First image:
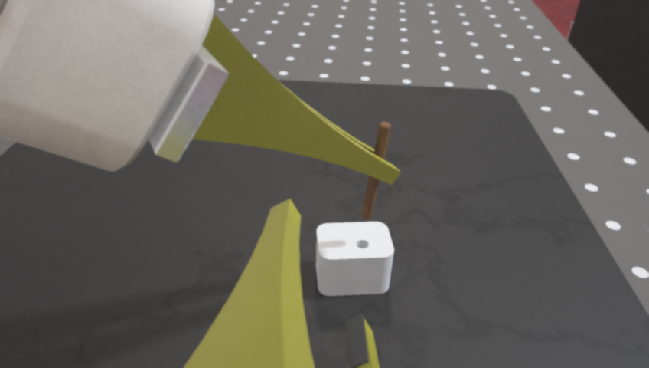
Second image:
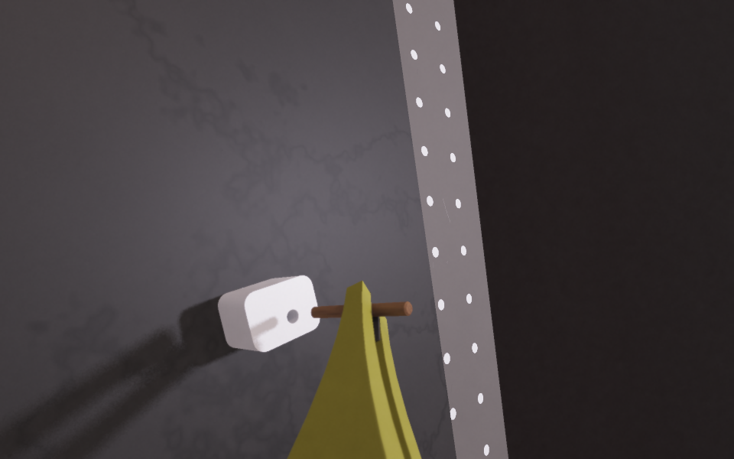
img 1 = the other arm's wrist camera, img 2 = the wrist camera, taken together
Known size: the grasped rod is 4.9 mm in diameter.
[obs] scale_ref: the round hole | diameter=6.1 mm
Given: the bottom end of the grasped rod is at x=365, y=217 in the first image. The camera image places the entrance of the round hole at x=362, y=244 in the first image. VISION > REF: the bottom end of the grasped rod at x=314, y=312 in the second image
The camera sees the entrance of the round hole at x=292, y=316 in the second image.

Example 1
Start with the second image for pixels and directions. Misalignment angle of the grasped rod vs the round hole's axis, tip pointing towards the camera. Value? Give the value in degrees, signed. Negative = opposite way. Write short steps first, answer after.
Tip at x=314, y=312
30 mm back along its center line: x=368, y=310
If it were straight, that would be at x=363, y=313
The difference has a component of 5.1 px further from the camera
At about 1.93 px/mm, that's 5.1 / 1.93 = 2.6 mm
Its back end leans asin(2.6 / 30) = 5° that way, so its tip points nearer to the camera
So: 5
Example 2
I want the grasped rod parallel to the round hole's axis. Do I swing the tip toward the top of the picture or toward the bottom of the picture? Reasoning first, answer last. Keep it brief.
Tip at x=314, y=312
30 mm back along its center line: x=368, y=310
If it were straight, that would be at x=363, y=313
The difference has a component of 3.0 px toward the top of the picture
At about 2.75 px/mm, that's 3.0 / 2.75 = 1.1 mm
Its back end leans asin(1.1 / 30) = 2° that way, so its tip points toward the bottom of the picture
So: up
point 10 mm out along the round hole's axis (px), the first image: x=363, y=227
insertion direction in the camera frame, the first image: [-0.02, 0.82, 0.57]
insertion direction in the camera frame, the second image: [-0.70, 0.13, 0.70]
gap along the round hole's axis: 14.9 mm
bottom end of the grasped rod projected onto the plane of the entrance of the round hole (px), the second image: x=293, y=312
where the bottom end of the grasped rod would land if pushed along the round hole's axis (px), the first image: x=363, y=241
